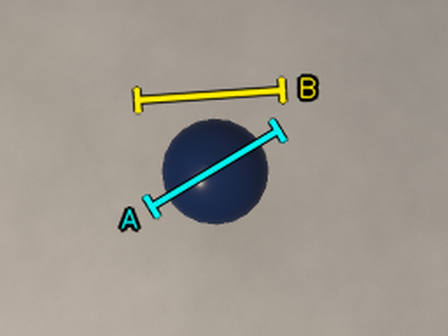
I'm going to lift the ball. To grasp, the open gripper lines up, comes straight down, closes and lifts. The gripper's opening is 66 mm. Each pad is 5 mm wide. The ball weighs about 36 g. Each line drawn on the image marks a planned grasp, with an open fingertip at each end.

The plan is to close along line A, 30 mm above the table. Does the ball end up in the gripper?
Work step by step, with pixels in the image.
Open fingertips: (151, 206) and (277, 130)
Way in: clear.
The fingers overlap it by 19 mm from their tips.
Width at the pads: 46 mm
Once gripped, the pads press on it about 10° from head-on.
Weight: about 36 g
Center of mass: (215, 171), 0 mm horizontally from the middle of where it's gripped
The pads can hold that.
Answer: Yes
